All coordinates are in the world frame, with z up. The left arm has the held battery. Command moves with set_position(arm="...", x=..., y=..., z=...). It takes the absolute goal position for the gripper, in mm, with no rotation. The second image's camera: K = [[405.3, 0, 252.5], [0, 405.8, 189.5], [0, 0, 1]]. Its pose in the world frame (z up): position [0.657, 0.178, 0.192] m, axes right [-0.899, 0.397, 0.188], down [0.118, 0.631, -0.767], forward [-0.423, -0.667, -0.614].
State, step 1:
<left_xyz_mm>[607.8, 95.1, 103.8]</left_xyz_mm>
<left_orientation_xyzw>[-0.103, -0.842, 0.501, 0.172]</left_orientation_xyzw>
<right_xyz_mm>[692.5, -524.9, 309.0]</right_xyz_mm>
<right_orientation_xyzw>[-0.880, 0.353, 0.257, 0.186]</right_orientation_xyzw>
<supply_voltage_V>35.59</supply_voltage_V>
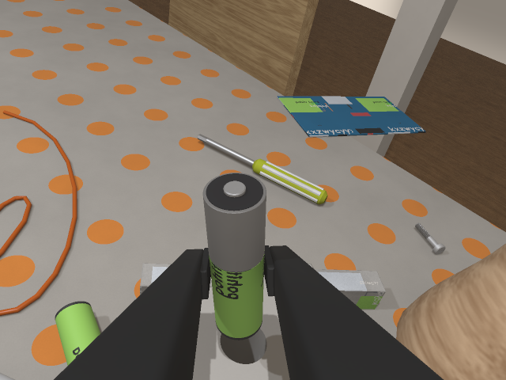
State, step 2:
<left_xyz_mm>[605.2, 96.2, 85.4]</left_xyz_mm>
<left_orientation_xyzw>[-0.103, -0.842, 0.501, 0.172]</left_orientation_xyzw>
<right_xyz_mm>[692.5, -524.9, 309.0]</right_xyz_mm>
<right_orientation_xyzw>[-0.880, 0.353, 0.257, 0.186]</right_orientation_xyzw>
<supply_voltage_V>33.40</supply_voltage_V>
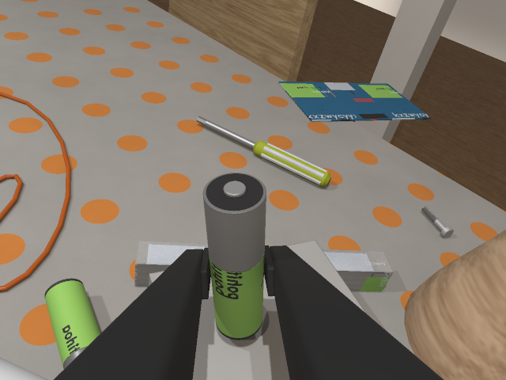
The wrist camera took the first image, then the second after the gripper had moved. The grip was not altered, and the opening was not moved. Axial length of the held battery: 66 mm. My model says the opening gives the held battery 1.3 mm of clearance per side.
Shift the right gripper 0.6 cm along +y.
set_position(arm="right", x=692.5, y=-518.9, z=309.0)
